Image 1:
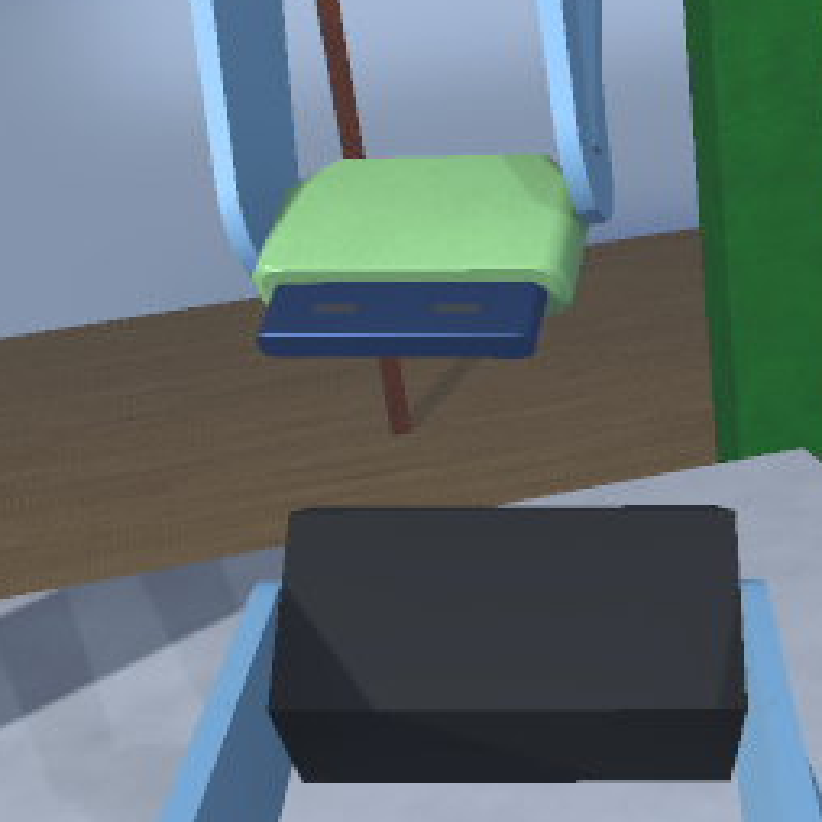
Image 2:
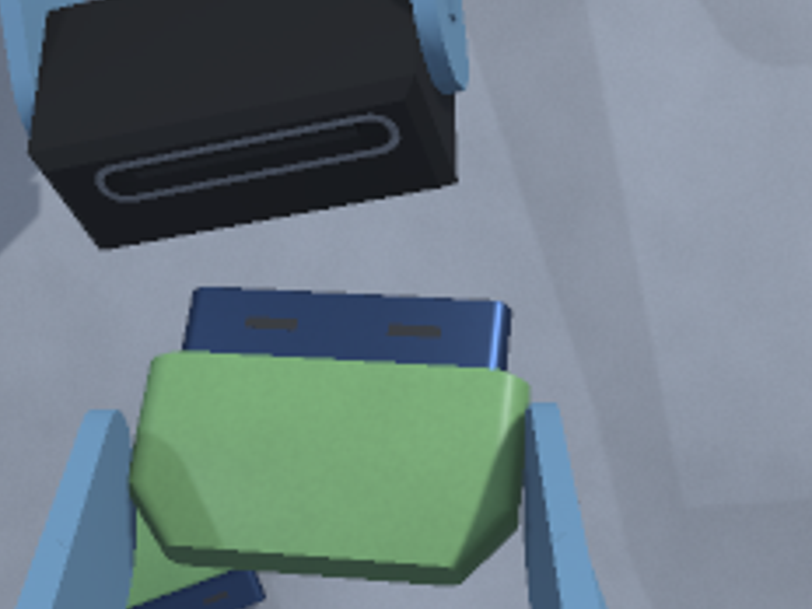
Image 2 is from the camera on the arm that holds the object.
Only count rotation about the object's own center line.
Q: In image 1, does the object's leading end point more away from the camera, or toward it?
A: Toward
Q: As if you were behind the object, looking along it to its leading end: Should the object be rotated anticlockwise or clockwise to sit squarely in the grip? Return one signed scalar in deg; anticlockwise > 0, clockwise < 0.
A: -6
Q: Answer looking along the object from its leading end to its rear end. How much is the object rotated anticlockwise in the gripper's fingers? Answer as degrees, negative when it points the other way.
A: -6
